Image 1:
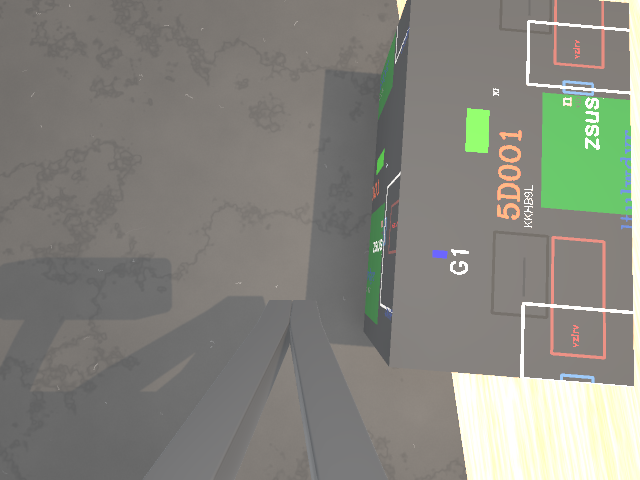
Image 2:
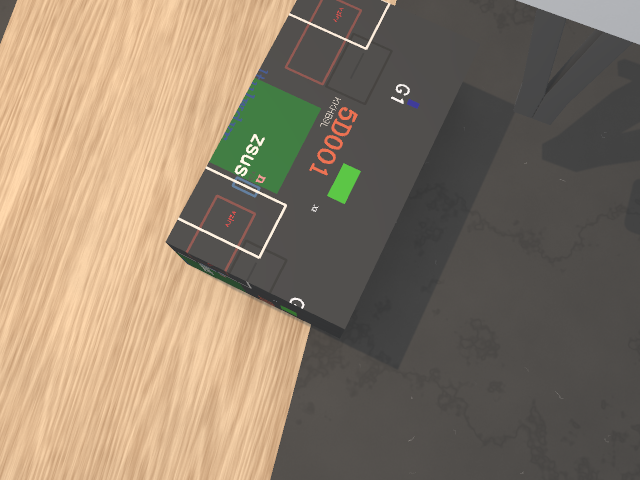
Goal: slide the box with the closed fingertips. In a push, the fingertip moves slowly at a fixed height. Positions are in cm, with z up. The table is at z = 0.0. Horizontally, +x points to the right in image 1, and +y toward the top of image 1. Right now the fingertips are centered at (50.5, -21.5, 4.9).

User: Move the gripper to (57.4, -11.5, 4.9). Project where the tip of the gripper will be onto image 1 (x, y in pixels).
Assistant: (444, 89)

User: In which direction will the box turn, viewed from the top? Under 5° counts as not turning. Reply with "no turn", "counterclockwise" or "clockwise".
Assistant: clockwise

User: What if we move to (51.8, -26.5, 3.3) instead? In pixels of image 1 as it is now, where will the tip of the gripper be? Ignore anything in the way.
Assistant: (322, 413)

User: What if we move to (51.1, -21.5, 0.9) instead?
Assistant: (310, 299)
